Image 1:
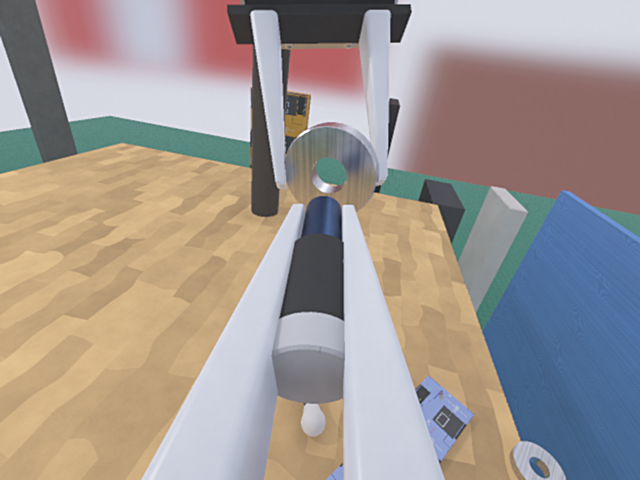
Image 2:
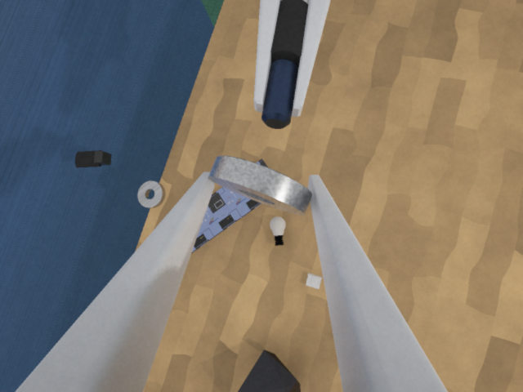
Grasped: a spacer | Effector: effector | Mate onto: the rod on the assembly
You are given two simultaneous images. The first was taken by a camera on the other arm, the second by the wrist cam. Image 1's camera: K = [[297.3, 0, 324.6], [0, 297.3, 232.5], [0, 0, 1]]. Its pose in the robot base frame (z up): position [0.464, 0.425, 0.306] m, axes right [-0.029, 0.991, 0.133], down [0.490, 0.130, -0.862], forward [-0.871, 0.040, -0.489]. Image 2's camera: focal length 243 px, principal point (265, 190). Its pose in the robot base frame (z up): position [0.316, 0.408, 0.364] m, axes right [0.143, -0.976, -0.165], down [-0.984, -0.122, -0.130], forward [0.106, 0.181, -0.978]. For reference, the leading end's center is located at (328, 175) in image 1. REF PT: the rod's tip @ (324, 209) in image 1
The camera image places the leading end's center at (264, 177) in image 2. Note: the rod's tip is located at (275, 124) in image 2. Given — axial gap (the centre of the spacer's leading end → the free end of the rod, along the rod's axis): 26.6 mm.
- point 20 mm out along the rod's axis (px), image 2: (268, 165)
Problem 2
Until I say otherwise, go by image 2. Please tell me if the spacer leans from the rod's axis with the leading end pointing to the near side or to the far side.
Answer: near side
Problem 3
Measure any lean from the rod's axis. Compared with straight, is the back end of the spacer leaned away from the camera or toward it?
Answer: Away from the camera
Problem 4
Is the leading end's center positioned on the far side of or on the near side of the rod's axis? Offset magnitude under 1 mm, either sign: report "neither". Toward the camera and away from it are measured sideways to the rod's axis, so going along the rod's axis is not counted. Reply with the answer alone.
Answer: near side
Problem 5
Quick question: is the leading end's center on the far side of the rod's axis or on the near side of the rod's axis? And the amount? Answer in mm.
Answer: 2.1 mm to the near side
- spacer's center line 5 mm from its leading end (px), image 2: (259, 188)
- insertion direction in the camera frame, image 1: [-0.04, 0.57, -0.82]
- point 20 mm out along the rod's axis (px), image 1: (326, 186)
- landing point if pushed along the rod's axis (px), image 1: (326, 204)
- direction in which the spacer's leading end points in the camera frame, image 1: [-0.25, 0.51, -0.82]
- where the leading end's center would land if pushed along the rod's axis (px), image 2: (273, 121)
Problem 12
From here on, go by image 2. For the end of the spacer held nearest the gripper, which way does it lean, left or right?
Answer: left
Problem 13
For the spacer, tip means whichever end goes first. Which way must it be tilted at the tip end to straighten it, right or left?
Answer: left
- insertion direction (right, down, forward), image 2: [0.16, -0.97, 0.20]
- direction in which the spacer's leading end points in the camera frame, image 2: [0.36, -0.92, 0.13]
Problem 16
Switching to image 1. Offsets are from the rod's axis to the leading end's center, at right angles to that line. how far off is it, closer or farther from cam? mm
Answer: closer, 2.2 mm
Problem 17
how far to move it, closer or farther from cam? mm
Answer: farther, 2.2 mm
